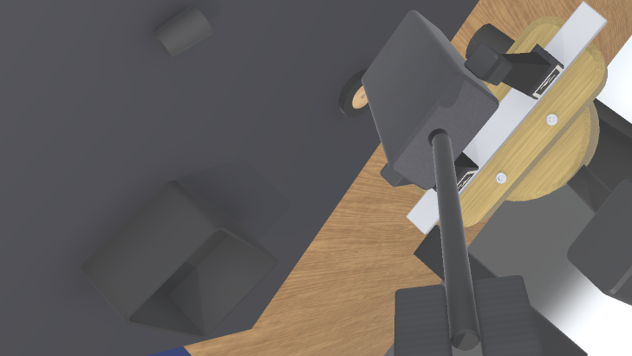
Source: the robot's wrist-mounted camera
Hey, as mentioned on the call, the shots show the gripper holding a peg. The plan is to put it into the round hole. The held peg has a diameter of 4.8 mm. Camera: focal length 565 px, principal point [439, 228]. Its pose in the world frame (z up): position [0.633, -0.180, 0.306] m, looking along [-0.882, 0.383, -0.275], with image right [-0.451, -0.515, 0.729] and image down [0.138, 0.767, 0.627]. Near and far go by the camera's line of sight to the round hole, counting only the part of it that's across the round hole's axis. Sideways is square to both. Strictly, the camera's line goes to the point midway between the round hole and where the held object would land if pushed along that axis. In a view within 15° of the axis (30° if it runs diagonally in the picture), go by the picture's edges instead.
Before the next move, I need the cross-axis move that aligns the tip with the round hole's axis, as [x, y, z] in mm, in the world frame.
[-3.2, 3.3, 3.0]

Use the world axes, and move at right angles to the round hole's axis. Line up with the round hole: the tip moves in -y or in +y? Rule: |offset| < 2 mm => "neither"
+y

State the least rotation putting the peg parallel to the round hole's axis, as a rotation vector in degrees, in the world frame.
[4, -8, -4]

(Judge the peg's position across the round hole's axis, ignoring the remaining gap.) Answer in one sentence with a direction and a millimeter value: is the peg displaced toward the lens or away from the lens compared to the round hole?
It is displaced 5.4 mm toward the lens.

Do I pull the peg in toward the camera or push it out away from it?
Push it out away from the camera, 5.4 mm.

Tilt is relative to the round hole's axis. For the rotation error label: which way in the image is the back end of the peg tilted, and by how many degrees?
Left, 9°

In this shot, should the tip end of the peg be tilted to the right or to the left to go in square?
It should be tilted to the left.
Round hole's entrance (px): [438, 138]
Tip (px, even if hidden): [441, 141]
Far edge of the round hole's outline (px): [442, 147]
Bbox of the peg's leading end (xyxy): [433, 134, 448, 147]
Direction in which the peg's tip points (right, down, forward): [-0.05, -0.57, 0.82]
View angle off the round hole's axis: 28°
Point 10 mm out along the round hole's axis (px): [446, 154]
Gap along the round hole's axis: 12.0 mm
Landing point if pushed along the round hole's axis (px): [431, 122]
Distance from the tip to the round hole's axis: 5.5 mm
